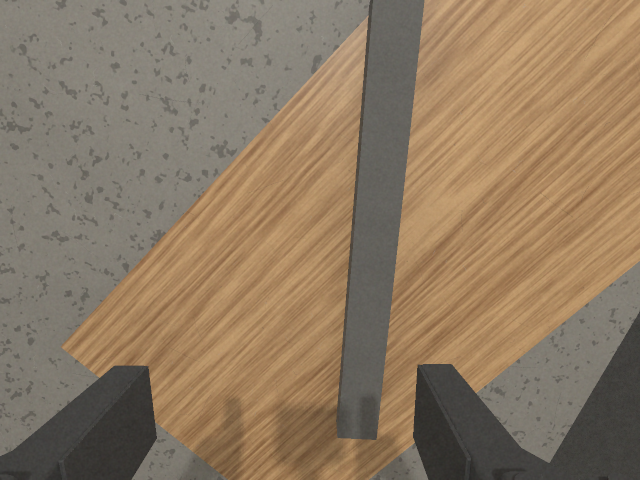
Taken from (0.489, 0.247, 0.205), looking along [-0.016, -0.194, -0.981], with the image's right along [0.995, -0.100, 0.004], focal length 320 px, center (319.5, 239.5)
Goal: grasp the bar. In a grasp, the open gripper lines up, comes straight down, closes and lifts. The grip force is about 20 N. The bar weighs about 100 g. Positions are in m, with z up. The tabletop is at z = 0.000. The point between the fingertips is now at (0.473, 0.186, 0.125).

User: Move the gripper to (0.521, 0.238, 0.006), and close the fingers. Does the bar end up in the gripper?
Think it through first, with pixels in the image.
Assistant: Open fingertips: (312, 185) and (432, 185)
Their height above the table: 0.006 m
Way in: clear.
The fingers overlap it by 0.010 m from their tips.
Width at the pads: 0.027 m
Once gripped, the pads press on it head-on.
Weight: about 100 g
Center of mass: (373, 242), 0.035 m horizontally from the middle of where it's gripped
The pads can hold that.
Answer: Yes.

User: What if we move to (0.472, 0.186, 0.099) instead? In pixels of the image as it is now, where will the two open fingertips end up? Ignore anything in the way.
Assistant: (186, 353) and (390, 352)

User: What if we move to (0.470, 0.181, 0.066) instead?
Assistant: (212, 324) and (371, 323)

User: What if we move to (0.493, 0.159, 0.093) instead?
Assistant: (257, 402) and (444, 401)
